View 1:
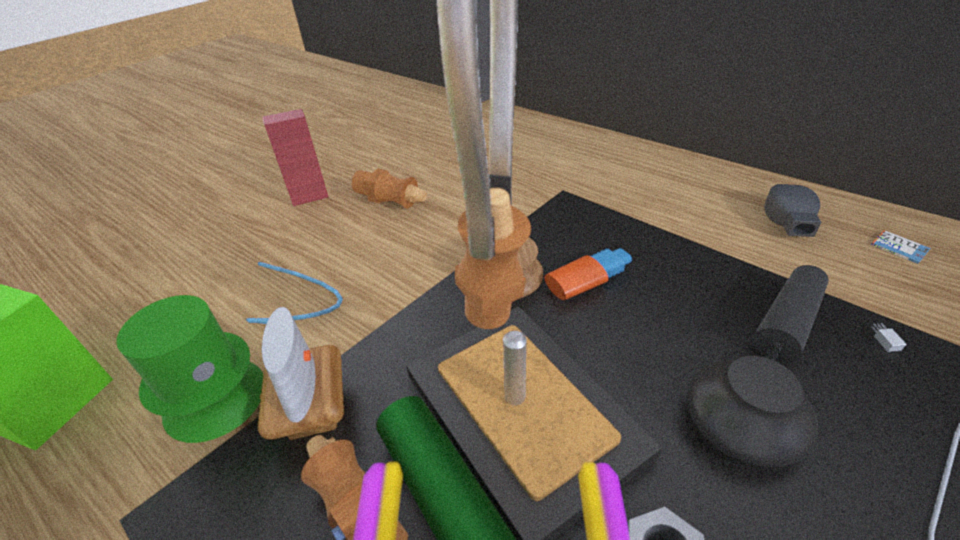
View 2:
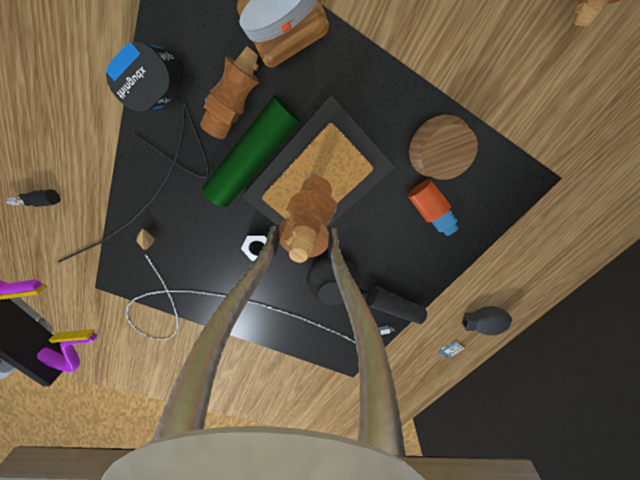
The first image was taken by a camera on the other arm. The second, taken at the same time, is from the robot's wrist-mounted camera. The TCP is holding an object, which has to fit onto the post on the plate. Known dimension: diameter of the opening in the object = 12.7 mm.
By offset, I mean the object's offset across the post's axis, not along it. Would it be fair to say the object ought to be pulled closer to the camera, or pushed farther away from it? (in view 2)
pushed

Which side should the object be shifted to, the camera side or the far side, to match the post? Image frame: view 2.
The far side, 14 mm.

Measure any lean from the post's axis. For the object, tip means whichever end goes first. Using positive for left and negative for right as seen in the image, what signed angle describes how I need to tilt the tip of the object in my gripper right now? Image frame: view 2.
6°

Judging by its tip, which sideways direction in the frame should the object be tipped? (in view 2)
Left

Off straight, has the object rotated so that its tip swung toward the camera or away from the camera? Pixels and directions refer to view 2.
Toward the camera

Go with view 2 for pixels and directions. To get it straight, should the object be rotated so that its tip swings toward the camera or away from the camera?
Away from the camera

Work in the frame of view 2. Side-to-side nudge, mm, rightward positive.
-2 mm

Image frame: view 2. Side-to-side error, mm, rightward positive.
2 mm
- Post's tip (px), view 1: x=514, y=336
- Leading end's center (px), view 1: x=487, y=310
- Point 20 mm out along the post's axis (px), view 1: x=514, y=308
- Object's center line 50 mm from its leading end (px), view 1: x=493, y=238
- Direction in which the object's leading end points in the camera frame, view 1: [-0.04, 0.66, 0.75]
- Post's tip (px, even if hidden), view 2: x=313, y=201
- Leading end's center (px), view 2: x=316, y=190
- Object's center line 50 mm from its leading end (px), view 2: x=305, y=230
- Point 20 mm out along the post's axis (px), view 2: x=312, y=212
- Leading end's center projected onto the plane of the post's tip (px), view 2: x=316, y=184
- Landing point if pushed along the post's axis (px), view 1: x=488, y=328
